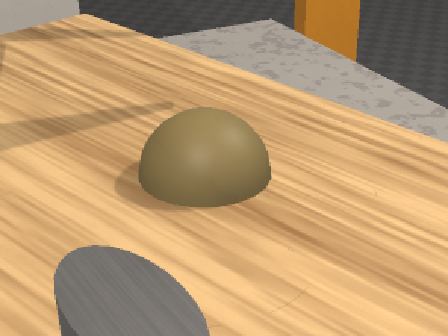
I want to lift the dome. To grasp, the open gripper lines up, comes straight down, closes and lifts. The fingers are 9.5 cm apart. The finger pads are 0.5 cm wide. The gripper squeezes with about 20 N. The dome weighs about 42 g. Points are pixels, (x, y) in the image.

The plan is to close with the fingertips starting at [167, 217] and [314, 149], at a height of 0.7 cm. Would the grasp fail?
Yes
